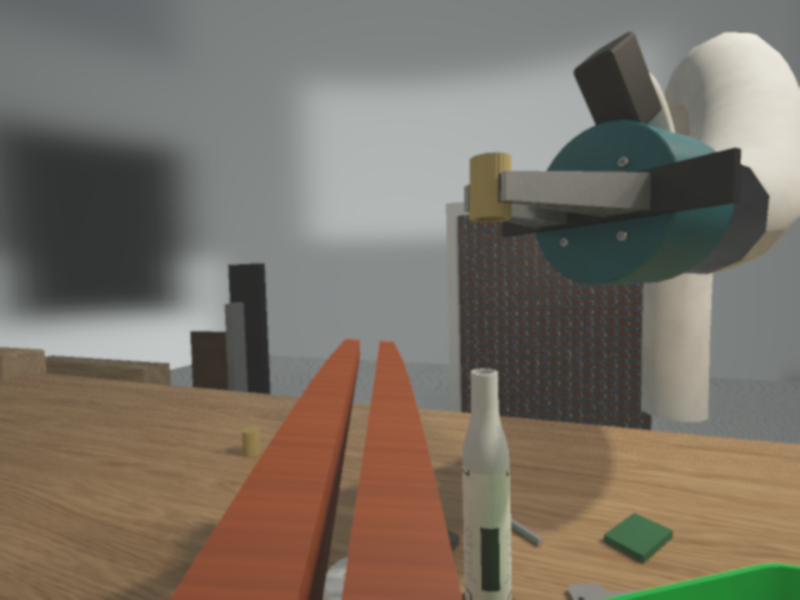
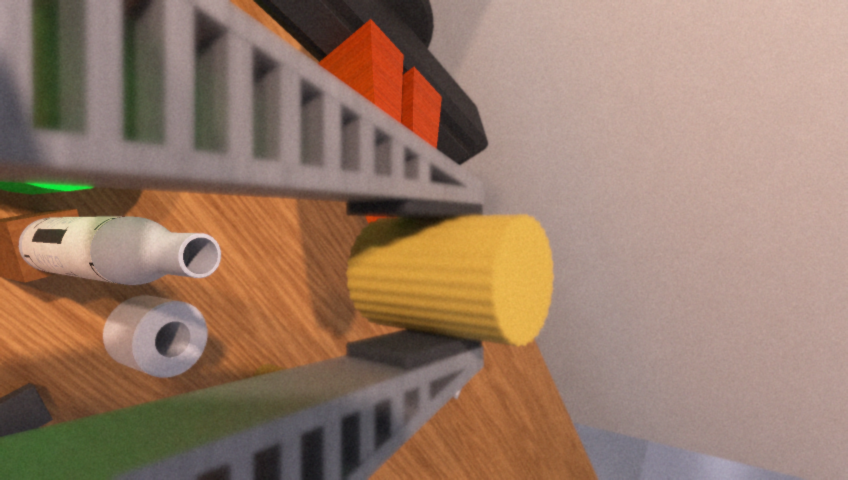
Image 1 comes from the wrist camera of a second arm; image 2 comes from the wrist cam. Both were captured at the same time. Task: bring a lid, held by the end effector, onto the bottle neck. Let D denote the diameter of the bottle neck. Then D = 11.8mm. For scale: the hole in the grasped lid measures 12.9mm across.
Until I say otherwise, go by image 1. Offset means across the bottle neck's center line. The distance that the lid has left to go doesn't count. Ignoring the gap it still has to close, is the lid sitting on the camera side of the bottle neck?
No
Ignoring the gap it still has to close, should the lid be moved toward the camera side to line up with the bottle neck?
Yes
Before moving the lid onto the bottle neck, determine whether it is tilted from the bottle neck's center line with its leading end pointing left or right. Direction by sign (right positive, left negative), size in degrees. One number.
-1
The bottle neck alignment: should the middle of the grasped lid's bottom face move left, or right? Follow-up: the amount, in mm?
Left, 3.9 mm
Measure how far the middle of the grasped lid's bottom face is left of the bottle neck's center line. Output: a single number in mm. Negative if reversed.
-3.9
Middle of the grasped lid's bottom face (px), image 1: (490, 219)
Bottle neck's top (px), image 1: (484, 371)
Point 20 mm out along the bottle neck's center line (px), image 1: (483, 328)
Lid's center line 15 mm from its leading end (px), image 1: (490, 185)
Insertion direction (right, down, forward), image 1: [0.03, 1.00, 0.05]
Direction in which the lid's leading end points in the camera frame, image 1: [0.01, 1.00, 0.05]
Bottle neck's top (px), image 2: (200, 255)
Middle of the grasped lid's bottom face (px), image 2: (386, 270)
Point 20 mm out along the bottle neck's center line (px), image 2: (245, 259)
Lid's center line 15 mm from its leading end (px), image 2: (457, 275)
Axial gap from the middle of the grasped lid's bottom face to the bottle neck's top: 69.1 mm
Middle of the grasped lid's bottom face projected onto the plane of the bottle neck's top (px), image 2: (183, 255)
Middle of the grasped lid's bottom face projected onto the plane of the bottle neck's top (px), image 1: (492, 370)
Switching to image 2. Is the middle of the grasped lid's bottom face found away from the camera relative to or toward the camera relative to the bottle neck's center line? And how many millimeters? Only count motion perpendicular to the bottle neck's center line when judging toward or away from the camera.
Toward, 4.8 mm
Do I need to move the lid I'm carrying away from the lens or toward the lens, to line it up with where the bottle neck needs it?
I need to move it away from the lens.
